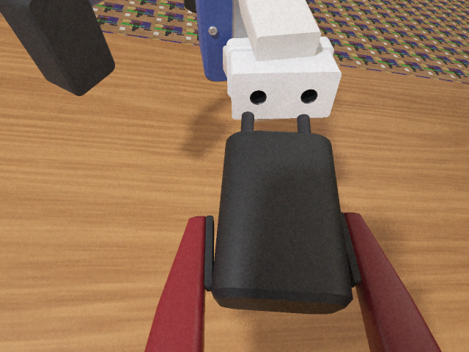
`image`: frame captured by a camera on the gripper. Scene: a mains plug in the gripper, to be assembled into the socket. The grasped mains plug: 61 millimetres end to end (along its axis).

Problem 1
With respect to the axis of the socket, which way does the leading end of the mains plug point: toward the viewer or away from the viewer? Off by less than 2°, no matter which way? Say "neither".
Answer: toward
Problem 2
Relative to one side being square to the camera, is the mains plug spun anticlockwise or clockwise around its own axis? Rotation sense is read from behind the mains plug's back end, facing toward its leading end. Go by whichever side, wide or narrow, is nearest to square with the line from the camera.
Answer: clockwise
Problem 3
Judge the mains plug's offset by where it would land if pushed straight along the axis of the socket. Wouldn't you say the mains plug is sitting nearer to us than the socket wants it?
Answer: Yes
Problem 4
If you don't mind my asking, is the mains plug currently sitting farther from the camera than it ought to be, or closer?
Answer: closer
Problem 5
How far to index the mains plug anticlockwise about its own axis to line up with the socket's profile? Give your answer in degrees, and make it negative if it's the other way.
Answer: 0
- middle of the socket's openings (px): [283, 97]
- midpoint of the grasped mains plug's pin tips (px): [275, 116]
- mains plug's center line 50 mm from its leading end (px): [277, 261]
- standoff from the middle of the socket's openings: 11.4 mm
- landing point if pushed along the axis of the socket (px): [271, 97]
